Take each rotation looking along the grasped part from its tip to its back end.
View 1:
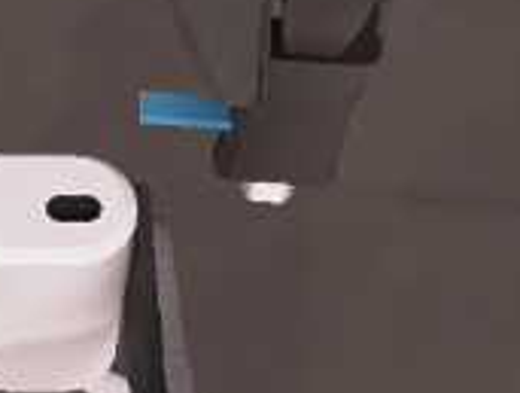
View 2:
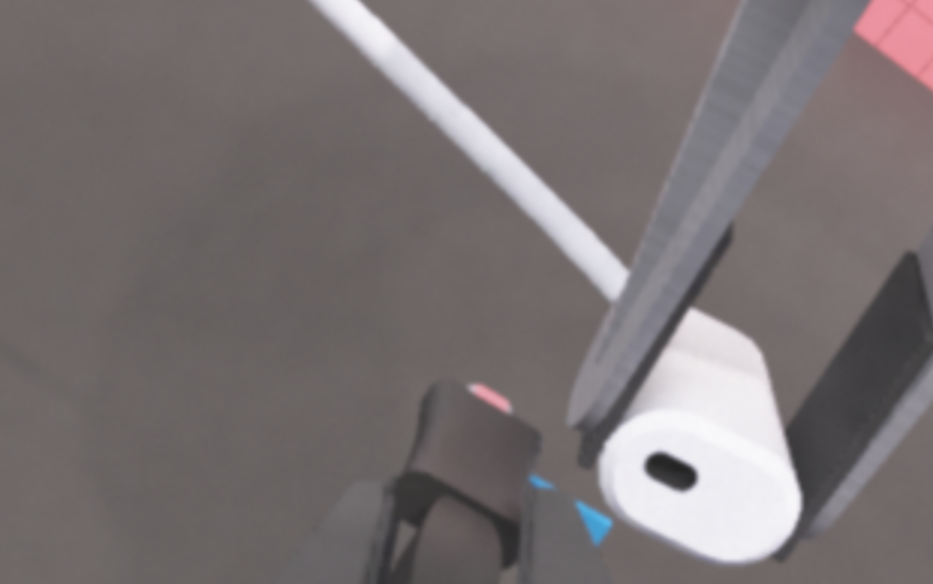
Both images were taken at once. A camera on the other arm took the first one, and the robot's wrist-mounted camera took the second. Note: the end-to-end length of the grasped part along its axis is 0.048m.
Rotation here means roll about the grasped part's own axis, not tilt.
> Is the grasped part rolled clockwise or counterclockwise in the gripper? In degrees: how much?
Counterclockwise, 30 degrees
